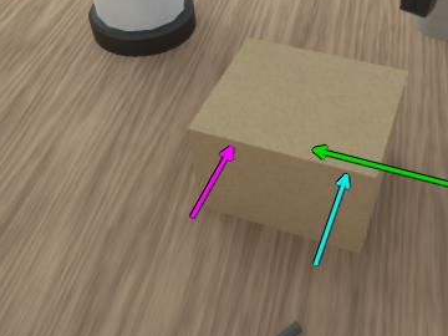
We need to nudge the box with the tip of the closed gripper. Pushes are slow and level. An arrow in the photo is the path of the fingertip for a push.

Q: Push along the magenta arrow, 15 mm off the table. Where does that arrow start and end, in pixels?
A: From (192, 216) to (231, 148)

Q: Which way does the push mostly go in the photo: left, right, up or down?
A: up

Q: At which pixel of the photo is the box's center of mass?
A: (301, 140)

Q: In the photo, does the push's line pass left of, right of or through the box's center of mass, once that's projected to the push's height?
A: Left of it

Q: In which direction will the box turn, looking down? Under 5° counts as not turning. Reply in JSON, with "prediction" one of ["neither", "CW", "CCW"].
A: {"prediction": "CW"}
